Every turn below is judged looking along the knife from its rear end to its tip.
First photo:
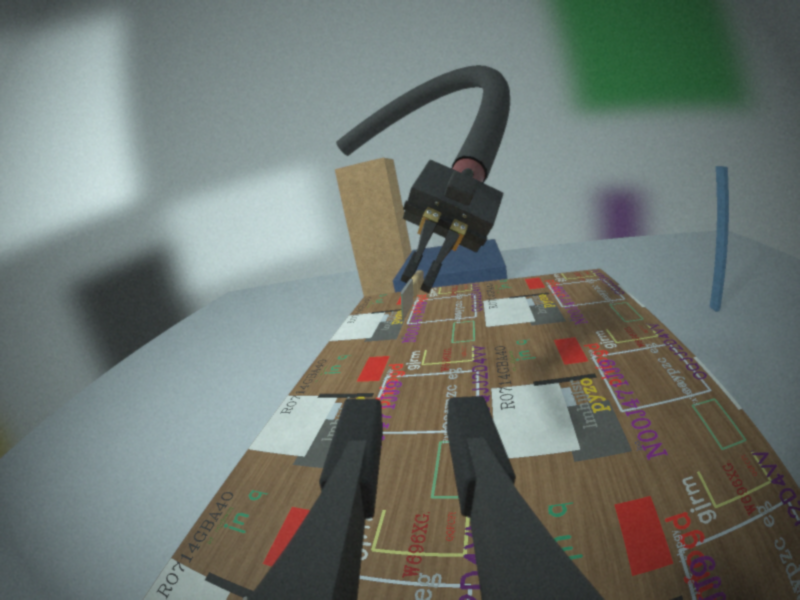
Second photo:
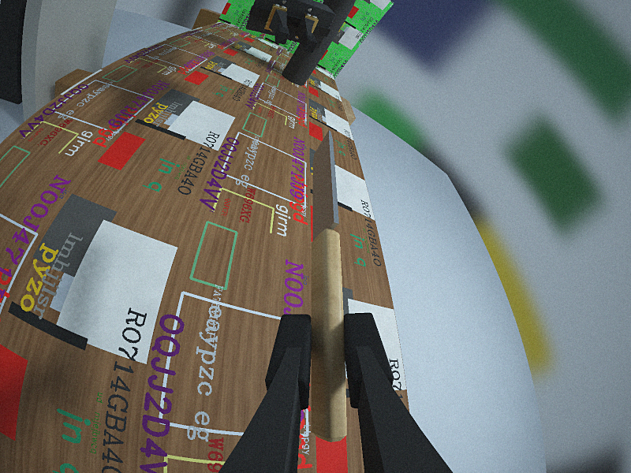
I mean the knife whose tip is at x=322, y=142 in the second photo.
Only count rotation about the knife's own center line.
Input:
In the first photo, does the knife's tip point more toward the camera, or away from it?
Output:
Toward
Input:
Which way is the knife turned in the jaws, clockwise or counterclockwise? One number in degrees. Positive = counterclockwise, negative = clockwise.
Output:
-26
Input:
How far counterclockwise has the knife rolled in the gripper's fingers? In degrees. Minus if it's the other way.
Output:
-26
